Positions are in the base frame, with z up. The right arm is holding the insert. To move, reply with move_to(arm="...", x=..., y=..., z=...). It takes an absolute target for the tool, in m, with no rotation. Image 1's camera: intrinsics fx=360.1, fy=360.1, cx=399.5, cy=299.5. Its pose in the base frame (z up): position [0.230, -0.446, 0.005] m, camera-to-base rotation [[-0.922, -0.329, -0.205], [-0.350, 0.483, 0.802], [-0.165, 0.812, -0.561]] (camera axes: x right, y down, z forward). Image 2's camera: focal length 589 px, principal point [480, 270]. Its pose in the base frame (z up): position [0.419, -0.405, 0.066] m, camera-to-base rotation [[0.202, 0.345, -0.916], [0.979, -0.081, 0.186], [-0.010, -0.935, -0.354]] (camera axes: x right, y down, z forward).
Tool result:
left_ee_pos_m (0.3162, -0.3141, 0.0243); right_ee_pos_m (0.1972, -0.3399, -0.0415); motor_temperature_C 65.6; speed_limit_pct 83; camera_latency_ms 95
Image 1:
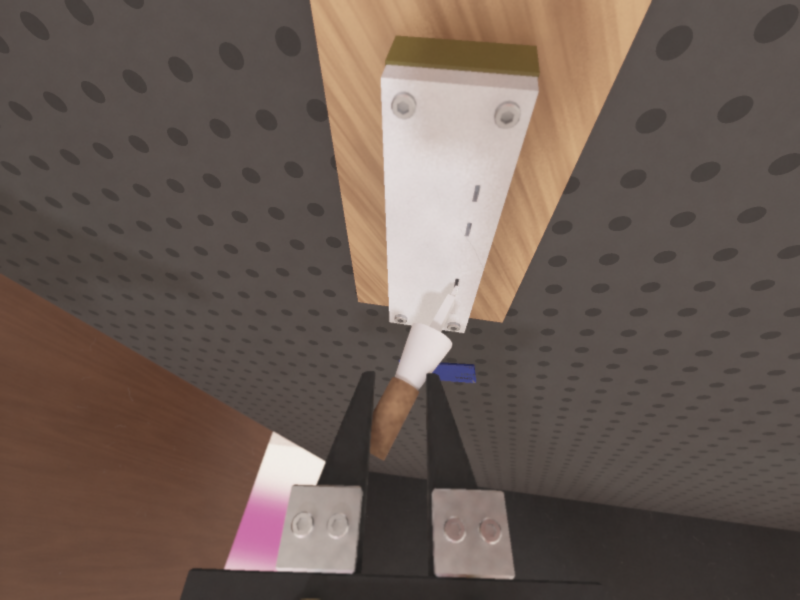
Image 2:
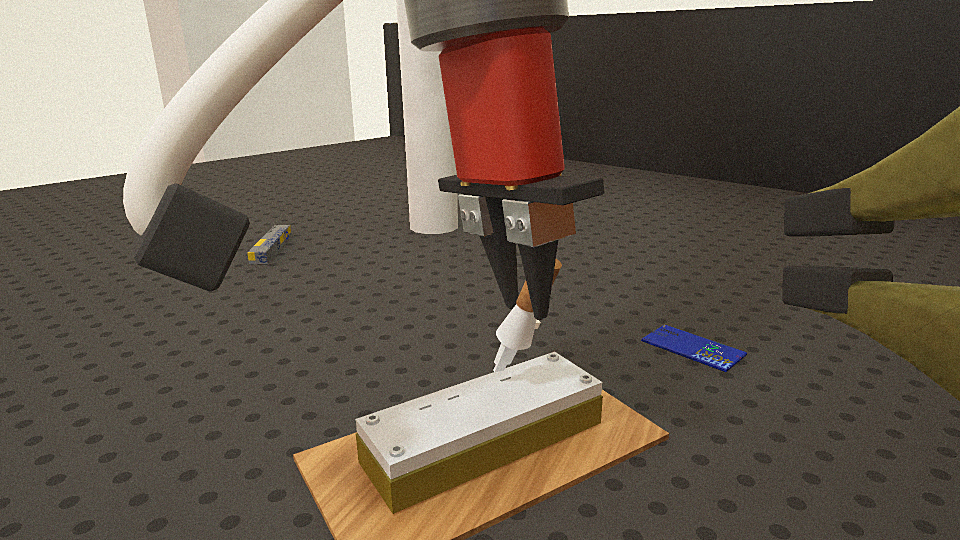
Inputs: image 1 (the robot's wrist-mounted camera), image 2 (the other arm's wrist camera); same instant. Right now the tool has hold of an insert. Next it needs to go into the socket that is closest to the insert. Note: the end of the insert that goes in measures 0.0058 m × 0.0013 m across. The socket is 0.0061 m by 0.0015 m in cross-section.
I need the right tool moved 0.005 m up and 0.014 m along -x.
move_to(arm="right", x=0.1832, y=-0.3399, z=-0.0365)
